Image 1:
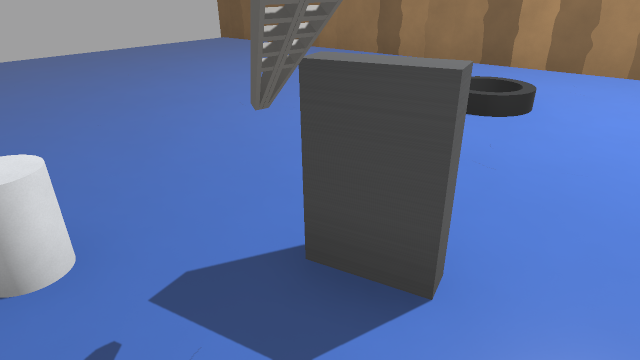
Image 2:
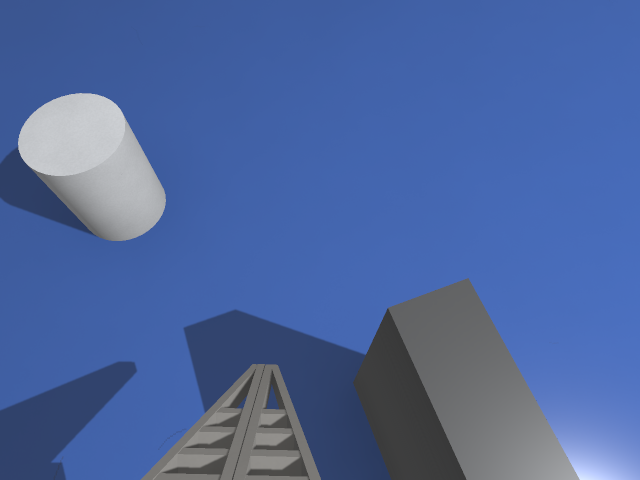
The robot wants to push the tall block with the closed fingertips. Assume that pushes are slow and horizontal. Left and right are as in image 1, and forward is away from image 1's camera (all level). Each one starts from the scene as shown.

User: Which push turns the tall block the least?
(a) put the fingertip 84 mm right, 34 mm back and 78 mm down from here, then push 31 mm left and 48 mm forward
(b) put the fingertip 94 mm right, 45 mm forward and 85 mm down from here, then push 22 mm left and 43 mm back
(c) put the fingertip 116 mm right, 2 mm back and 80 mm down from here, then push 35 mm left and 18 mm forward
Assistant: (c)

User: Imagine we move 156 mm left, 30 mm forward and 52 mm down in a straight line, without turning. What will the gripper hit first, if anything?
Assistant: The plastic cylinder

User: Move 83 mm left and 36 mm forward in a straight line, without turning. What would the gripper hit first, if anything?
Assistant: Nothing

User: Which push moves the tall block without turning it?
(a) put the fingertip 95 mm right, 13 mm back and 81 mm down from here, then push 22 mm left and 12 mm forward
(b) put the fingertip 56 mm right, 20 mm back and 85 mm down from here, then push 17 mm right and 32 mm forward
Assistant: (a)
